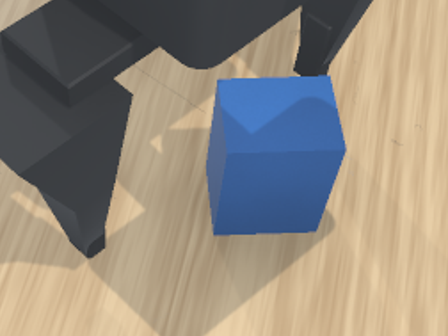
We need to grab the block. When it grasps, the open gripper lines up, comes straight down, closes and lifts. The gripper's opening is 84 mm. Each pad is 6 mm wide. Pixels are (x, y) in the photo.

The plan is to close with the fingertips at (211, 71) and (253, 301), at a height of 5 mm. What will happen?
It's held firmly, and lifts cleanly.
